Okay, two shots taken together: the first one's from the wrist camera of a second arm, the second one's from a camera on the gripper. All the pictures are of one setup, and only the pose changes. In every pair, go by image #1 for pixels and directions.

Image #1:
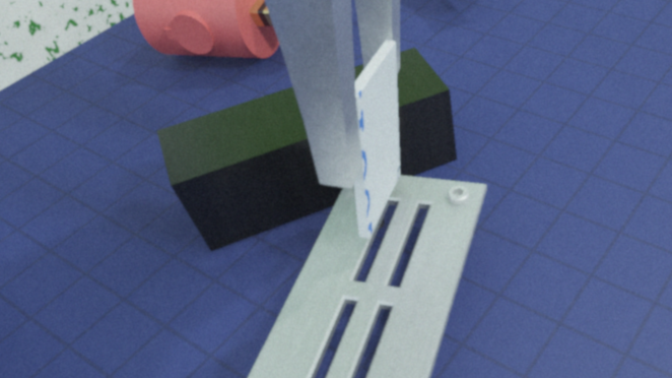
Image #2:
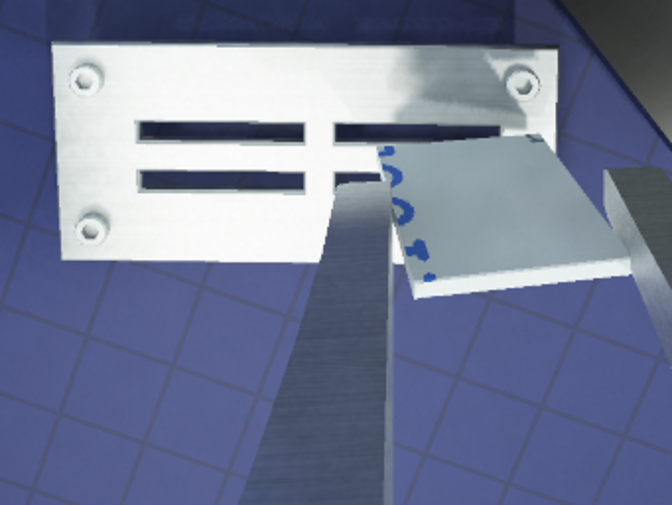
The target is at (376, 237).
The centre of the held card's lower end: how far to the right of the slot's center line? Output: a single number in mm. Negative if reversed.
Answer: +3
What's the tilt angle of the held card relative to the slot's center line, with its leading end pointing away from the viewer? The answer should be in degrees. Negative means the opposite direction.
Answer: -6
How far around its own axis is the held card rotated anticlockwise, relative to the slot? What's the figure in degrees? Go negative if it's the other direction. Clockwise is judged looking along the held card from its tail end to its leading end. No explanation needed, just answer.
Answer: +2
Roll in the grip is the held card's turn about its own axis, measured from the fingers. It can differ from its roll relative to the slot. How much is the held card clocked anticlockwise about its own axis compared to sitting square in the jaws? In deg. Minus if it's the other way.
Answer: -2
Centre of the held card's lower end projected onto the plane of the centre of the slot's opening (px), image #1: (384, 218)

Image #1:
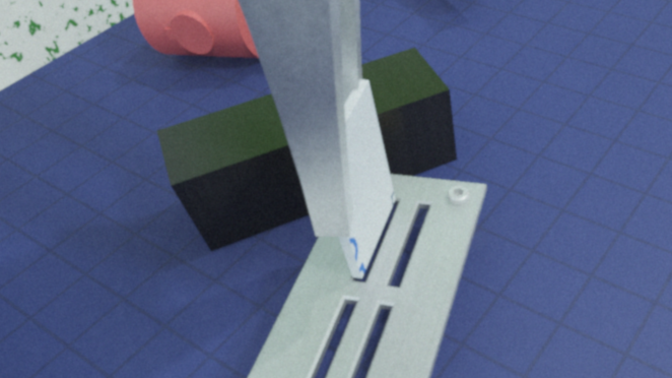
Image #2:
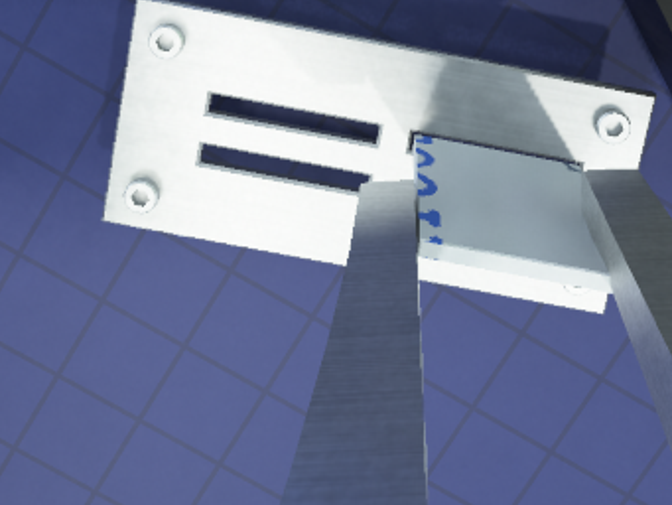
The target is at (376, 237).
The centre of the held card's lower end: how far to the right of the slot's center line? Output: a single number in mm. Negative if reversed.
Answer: 0
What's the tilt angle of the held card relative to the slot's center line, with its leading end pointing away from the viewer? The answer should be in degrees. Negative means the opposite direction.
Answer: 0
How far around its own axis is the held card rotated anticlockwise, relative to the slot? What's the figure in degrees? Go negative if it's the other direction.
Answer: 0
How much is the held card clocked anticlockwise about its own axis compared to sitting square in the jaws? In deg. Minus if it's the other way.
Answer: -14
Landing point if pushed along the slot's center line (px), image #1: (375, 237)

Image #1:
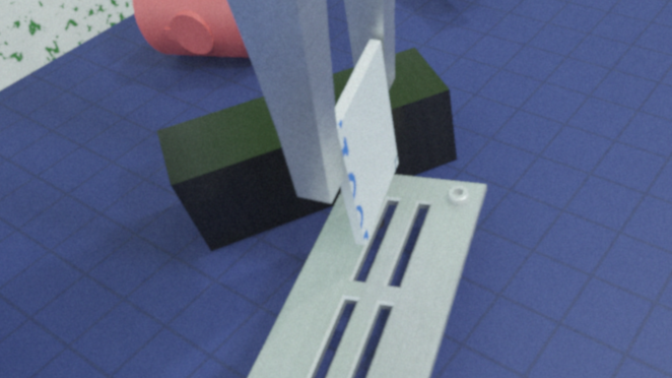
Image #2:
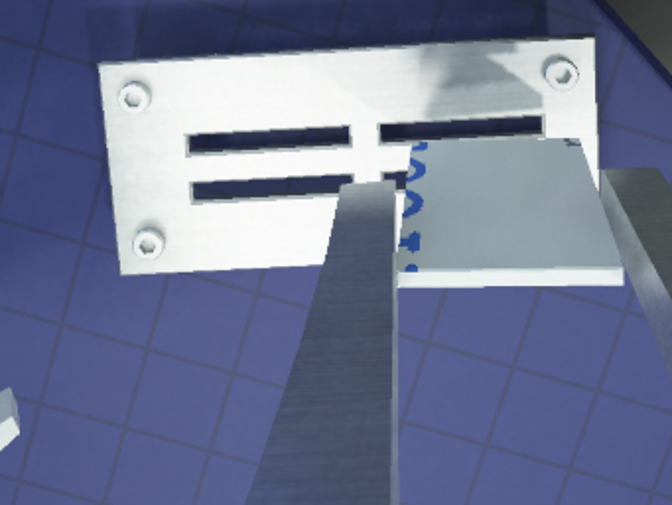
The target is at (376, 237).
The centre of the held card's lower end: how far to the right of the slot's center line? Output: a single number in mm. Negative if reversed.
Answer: +2
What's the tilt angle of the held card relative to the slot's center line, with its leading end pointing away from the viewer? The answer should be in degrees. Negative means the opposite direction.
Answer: +6
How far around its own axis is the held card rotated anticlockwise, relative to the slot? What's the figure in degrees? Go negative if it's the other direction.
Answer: 0
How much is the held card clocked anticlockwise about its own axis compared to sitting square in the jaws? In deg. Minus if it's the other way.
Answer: 0
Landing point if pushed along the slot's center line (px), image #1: (383, 223)
